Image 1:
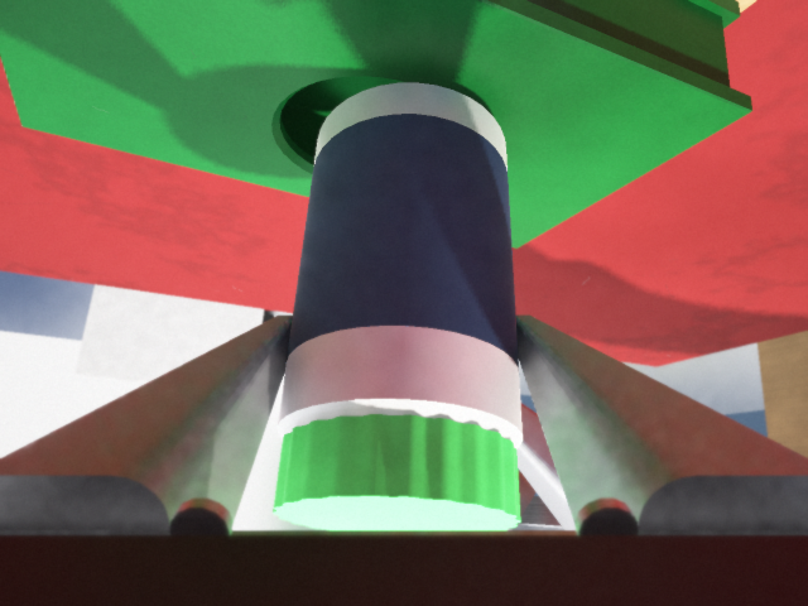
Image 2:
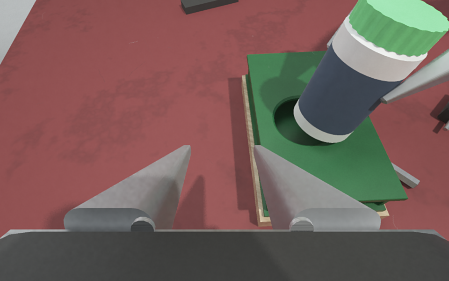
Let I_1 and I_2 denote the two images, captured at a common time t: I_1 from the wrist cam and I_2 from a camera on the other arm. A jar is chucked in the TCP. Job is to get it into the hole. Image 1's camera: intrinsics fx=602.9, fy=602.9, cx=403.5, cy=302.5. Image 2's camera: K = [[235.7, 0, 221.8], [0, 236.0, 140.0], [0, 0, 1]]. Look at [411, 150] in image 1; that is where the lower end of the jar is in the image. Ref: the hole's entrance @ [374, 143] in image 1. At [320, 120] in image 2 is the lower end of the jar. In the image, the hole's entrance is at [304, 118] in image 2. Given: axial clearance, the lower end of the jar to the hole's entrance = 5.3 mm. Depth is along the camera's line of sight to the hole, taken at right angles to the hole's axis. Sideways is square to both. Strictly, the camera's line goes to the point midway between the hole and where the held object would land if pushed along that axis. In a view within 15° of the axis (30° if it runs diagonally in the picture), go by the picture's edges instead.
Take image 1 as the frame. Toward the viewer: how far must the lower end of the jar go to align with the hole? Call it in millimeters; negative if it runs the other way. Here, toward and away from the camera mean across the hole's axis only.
-6.7
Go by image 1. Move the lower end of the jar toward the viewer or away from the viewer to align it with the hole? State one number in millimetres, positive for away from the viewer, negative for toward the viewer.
6.7
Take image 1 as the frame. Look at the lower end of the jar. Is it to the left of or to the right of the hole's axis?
Right
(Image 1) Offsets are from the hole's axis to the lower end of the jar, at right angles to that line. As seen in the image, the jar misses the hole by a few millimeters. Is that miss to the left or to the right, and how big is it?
To the right, 9.1 mm
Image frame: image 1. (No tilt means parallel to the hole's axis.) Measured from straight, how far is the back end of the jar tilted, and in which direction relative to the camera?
11°, toward the camera
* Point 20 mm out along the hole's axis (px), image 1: [368, 215]
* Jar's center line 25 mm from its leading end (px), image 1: [408, 237]
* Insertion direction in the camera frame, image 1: [0.06, -0.95, 0.30]
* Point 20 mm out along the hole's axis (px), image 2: [311, 102]
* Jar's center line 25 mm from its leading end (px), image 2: [338, 96]
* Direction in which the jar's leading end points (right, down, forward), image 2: [-0.16, 0.58, 0.80]
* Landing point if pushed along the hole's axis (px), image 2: [318, 124]
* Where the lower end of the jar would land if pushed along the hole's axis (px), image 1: [412, 131]
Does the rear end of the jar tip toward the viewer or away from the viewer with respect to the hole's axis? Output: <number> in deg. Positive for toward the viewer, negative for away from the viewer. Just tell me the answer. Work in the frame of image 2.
-8
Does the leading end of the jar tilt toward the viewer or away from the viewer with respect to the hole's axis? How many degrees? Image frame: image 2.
8° toward
